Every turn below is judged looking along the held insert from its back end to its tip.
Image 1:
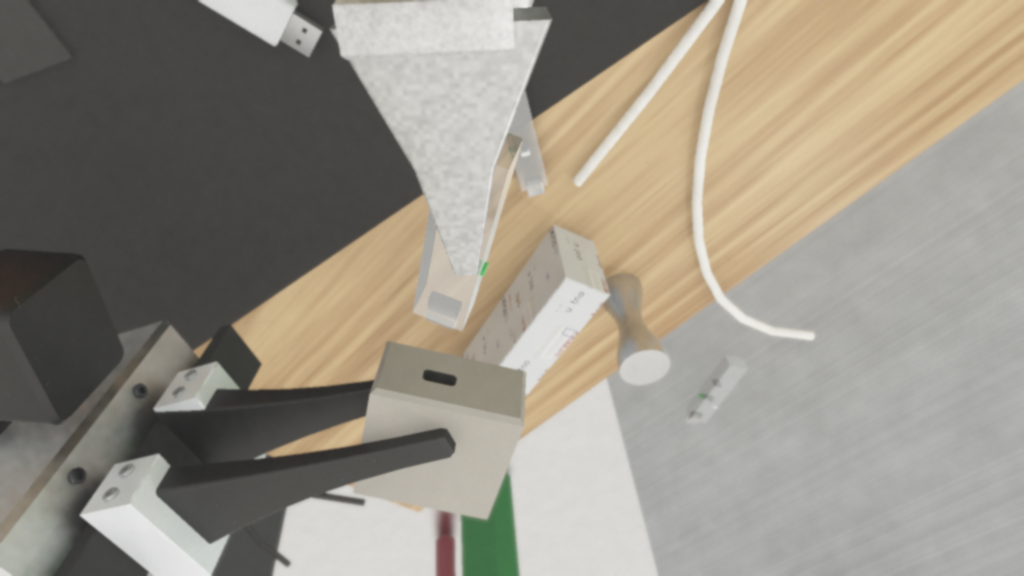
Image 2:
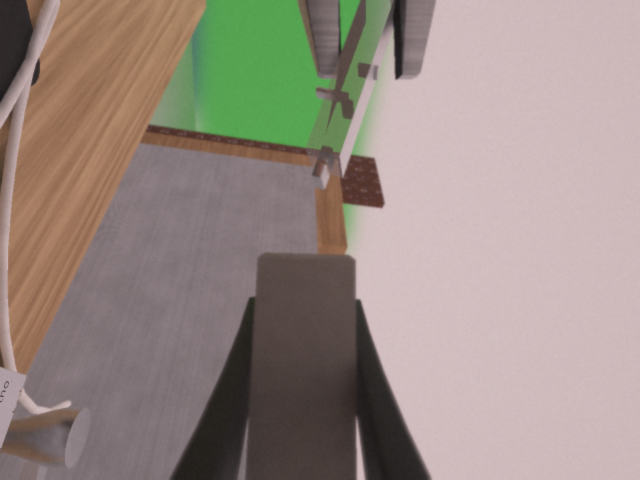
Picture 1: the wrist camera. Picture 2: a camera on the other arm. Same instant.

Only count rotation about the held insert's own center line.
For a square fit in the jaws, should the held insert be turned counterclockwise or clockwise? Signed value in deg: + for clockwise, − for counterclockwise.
-14

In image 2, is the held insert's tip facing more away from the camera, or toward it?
toward
